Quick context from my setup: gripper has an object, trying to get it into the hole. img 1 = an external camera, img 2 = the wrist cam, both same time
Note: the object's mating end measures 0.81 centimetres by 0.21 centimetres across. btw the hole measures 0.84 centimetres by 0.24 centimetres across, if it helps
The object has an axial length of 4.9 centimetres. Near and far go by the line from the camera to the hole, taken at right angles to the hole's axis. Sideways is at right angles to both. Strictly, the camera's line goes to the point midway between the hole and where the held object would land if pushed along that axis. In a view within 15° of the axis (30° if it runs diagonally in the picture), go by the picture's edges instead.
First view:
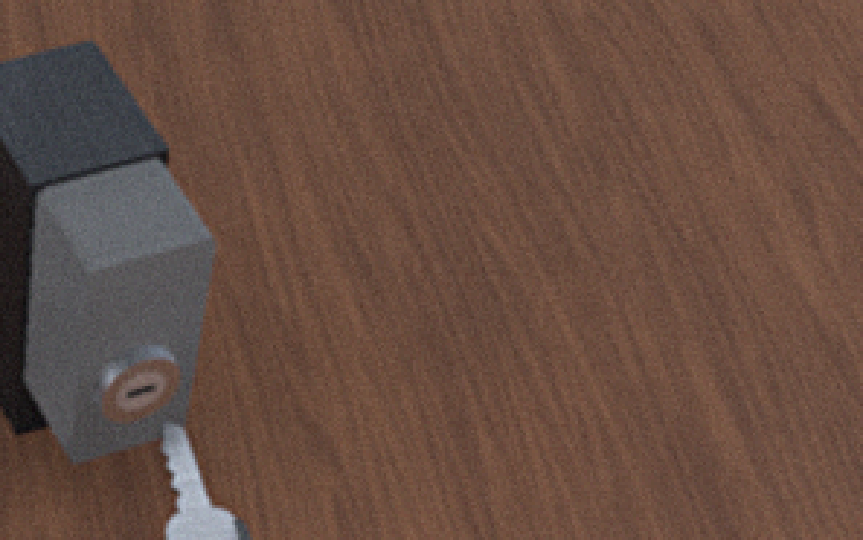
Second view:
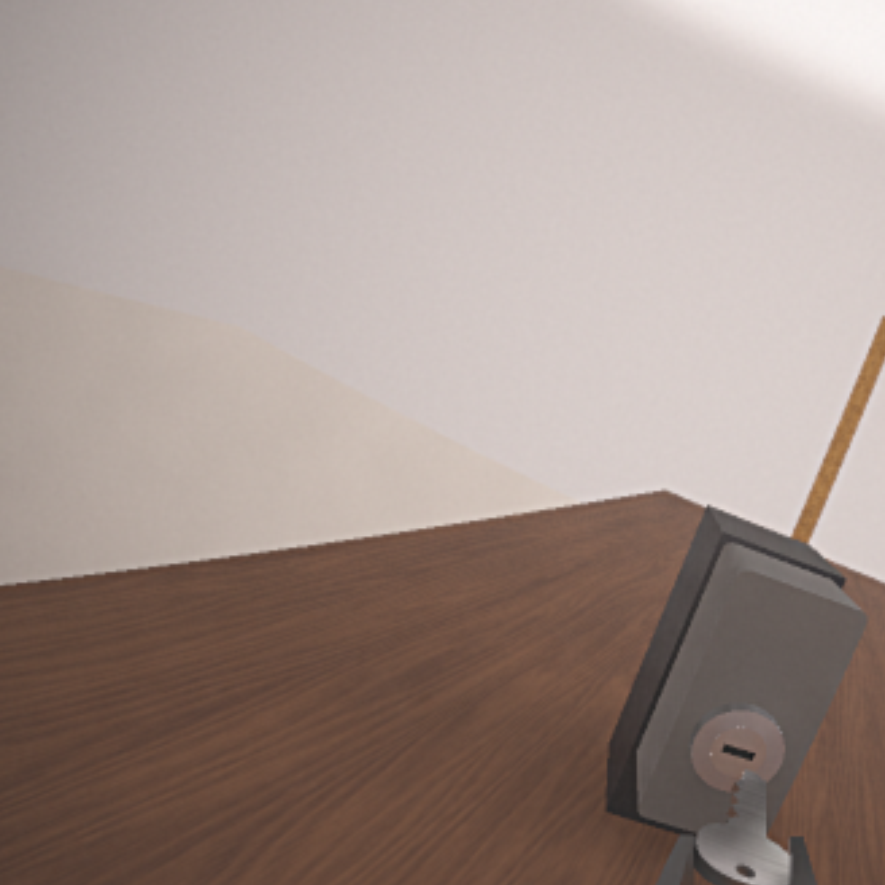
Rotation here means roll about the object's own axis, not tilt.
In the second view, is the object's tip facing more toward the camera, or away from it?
away
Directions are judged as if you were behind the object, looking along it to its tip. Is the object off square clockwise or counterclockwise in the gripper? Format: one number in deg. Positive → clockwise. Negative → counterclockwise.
23
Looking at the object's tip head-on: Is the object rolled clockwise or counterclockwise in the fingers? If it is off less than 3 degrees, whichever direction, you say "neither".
counterclockwise
